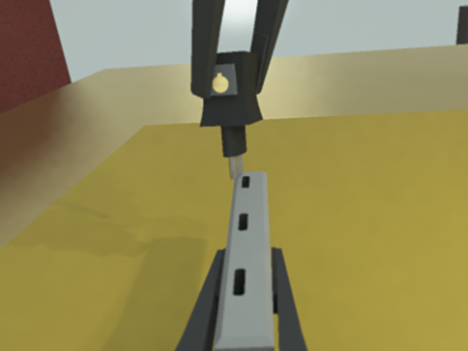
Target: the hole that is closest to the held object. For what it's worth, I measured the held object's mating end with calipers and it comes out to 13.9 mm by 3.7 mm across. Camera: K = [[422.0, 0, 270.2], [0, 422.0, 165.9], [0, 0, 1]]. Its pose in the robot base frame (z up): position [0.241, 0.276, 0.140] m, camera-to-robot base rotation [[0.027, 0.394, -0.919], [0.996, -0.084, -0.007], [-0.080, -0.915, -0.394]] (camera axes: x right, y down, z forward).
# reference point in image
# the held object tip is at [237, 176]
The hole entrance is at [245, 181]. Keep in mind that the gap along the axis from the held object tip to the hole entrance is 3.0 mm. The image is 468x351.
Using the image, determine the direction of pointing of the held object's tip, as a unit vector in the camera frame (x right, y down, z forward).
[0.06, 0.98, 0.19]

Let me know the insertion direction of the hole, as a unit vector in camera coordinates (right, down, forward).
[0.02, 0.92, 0.40]

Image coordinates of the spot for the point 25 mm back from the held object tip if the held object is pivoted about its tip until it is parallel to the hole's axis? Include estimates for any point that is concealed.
[234, 128]

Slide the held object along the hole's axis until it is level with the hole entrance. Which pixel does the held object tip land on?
[237, 181]

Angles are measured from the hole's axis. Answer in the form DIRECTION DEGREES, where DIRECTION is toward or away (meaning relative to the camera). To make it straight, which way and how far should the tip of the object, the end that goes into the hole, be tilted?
away 13

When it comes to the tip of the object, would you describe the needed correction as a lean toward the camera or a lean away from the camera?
Away

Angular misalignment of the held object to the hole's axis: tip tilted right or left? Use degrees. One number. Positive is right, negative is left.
1

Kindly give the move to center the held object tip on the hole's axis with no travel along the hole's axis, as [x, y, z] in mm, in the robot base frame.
[0.4, 4.2, -0.2]

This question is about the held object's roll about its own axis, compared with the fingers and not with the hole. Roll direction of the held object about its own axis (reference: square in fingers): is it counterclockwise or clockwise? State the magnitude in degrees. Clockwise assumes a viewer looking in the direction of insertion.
26° counterclockwise

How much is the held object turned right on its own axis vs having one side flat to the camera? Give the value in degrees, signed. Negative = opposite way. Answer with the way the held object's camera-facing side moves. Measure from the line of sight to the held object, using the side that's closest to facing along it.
-18

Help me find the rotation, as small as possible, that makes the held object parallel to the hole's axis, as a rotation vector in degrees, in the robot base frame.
[-2, 12, -1]

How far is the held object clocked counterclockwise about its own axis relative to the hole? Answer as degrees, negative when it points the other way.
-13

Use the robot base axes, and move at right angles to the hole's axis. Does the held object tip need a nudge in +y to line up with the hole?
yes
